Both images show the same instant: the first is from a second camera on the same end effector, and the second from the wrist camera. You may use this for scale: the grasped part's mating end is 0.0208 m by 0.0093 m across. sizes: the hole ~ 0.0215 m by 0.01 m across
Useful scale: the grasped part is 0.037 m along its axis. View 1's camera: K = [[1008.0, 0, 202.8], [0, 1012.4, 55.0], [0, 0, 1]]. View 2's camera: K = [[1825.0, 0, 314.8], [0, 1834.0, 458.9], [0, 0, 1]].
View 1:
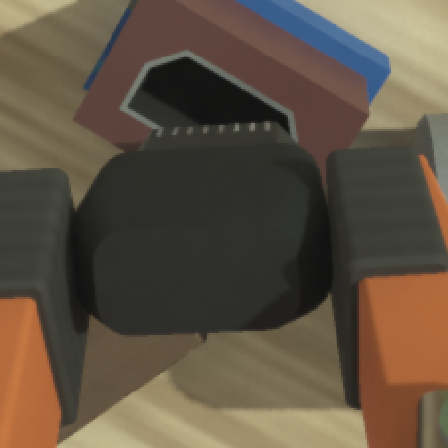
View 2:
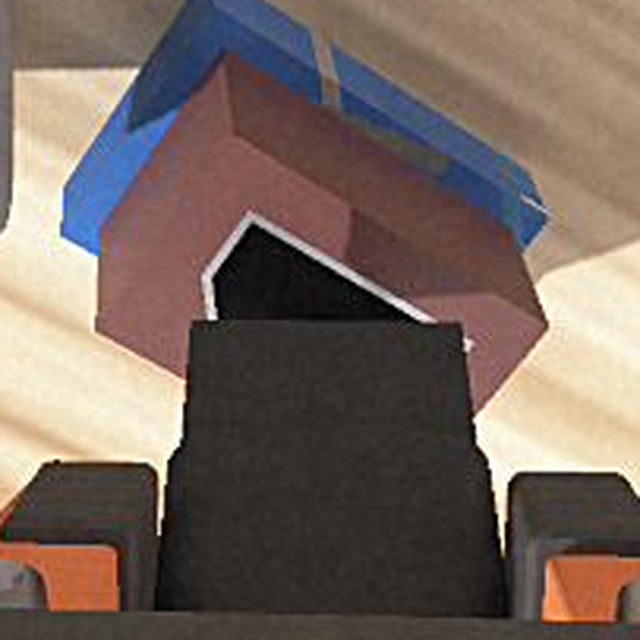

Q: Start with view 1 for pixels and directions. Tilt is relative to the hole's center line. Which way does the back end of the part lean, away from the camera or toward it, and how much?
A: Toward the camera, 5 degrees.
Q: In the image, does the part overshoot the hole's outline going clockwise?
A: No.
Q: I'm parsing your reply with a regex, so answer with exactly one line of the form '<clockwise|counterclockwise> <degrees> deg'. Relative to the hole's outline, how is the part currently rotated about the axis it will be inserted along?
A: counterclockwise 34 deg
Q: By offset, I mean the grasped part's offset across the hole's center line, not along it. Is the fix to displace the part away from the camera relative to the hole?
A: No
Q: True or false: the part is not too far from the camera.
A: False
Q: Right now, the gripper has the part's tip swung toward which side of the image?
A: Left
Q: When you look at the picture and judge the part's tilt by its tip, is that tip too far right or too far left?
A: The tip is too far left.
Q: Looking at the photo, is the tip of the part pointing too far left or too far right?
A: It's pointing too far left.
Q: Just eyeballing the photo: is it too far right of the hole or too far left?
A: It's too far right.
